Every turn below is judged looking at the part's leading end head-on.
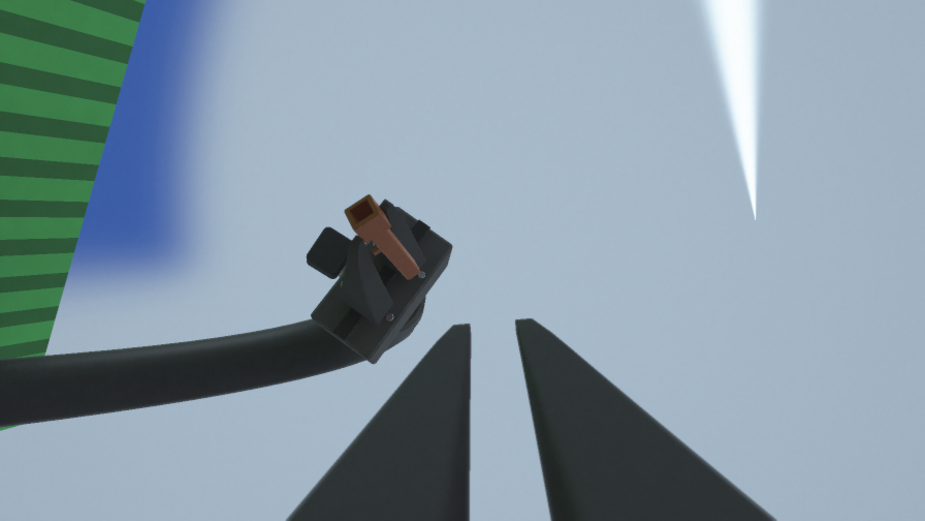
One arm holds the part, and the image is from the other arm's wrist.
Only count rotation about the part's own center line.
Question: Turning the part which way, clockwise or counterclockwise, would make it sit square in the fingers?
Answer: counterclockwise
